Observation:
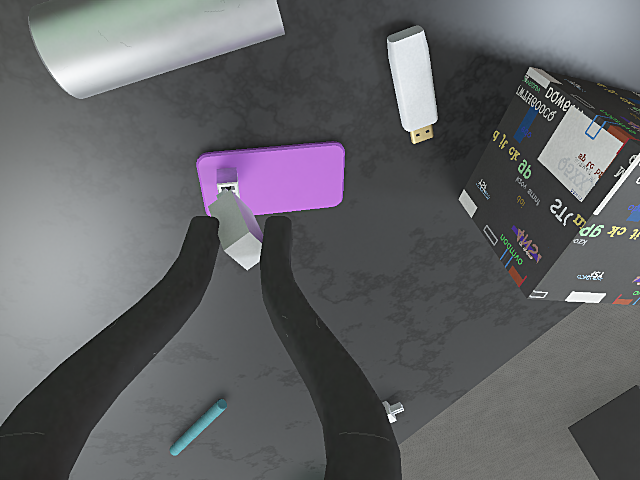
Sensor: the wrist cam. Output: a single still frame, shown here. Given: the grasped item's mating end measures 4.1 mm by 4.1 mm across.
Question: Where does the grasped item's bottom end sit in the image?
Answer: (224, 195)

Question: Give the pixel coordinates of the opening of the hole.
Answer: (228, 191)

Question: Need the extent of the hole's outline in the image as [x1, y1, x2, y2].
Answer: [221, 185, 235, 197]

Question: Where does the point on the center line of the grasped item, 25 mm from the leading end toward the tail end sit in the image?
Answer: (244, 242)

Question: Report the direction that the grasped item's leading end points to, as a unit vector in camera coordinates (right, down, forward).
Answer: [-0.38, -0.63, 0.68]

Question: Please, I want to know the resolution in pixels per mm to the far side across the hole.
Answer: 2.4

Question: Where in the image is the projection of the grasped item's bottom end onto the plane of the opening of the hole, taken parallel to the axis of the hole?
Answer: (224, 187)

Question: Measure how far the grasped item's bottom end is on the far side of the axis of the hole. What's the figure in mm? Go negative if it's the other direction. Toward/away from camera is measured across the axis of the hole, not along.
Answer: -2

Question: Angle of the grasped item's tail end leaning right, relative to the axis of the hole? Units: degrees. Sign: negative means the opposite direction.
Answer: 12

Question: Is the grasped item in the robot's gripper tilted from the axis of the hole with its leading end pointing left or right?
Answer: left

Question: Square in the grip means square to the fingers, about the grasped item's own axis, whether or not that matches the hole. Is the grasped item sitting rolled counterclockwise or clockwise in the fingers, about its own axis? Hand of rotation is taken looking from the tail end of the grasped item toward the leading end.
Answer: counterclockwise

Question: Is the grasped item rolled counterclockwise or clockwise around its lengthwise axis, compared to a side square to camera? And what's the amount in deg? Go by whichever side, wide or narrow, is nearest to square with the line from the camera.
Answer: counterclockwise, 19°

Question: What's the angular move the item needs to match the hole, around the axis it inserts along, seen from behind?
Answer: 30 degrees clockwise

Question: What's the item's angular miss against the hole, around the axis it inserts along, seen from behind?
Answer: 30 degrees counterclockwise

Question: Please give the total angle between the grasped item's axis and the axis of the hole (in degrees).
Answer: 12°
